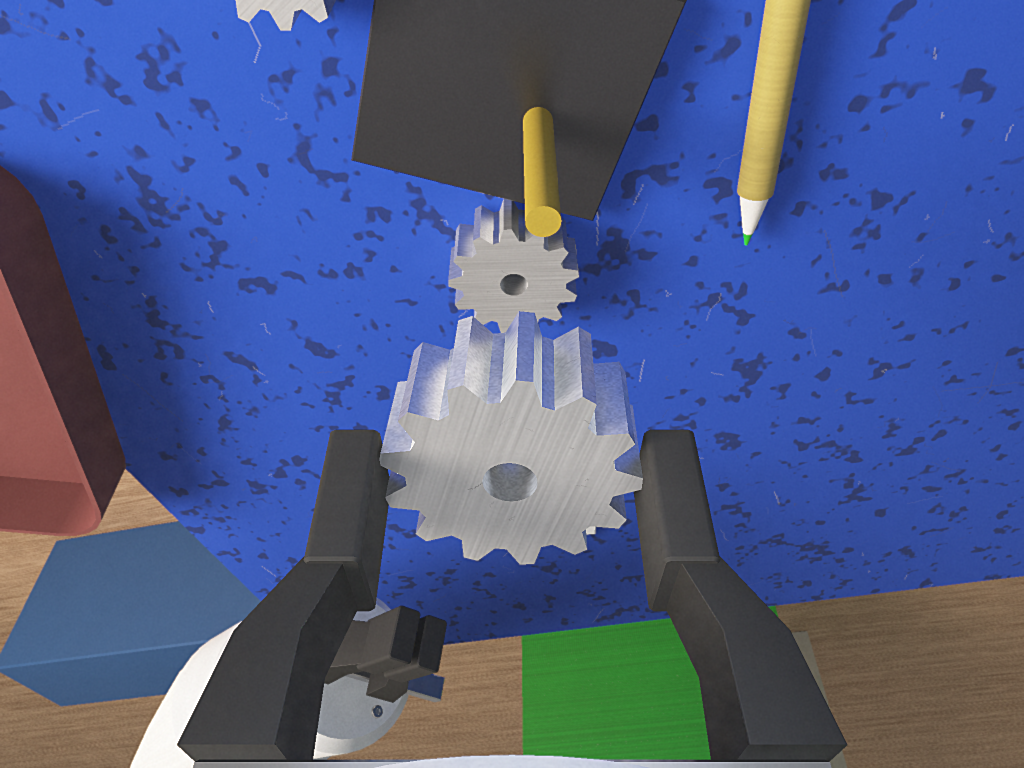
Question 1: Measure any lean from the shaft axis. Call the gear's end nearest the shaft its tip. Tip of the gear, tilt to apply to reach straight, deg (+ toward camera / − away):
7°
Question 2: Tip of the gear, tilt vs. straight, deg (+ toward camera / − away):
-7°
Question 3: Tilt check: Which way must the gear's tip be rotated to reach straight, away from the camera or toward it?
The tip must be rotated 7° toward the camera.
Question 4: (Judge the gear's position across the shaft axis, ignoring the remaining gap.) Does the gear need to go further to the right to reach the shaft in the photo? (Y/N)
Y
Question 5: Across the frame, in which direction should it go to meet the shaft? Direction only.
right
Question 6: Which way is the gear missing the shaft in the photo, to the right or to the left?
It's missing it to the left.
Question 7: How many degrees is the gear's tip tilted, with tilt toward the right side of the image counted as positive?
2°
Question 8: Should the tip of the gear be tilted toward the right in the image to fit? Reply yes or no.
no
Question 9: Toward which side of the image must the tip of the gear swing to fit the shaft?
Left
